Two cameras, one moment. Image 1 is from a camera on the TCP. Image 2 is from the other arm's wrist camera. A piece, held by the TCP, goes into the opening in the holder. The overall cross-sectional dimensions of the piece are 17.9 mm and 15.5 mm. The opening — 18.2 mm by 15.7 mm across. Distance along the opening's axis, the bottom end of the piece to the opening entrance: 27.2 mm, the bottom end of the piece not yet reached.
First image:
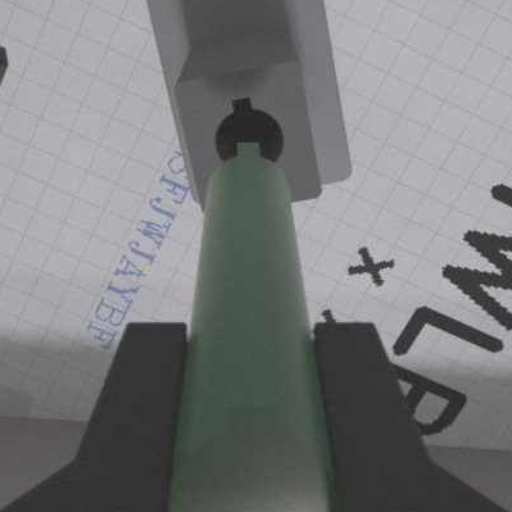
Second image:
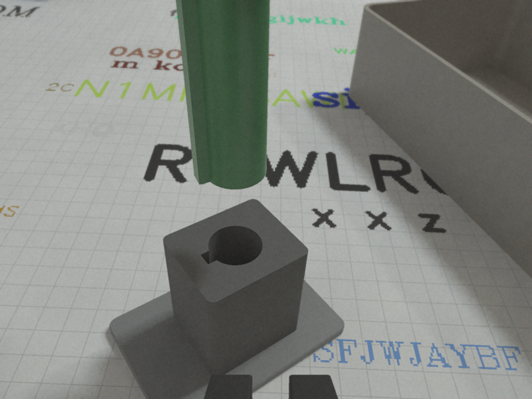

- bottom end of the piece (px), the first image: [248, 193]
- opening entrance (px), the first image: [249, 141]
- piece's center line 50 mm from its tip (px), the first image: [250, 366]
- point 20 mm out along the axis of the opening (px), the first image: [248, 177]
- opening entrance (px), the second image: [235, 244]
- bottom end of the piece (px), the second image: [235, 169]
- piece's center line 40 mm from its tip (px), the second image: [230, 6]
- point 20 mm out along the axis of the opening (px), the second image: [235, 191]
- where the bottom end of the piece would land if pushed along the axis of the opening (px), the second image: [235, 245]
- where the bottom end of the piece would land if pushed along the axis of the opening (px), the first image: [249, 141]
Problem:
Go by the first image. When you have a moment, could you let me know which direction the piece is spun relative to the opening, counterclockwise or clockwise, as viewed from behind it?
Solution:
Clockwise
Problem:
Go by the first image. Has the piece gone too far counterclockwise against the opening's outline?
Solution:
No
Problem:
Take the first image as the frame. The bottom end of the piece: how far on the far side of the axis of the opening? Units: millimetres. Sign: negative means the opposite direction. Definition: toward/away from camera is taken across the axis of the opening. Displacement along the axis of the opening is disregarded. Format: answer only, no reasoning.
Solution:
0
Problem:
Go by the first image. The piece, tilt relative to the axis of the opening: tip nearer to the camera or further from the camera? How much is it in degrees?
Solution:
further, 1.4 deg
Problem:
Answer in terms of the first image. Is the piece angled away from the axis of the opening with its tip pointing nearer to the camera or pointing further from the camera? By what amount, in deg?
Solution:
further, 1.4 deg
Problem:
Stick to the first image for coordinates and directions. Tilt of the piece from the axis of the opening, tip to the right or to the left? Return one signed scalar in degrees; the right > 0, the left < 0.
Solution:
-0.7
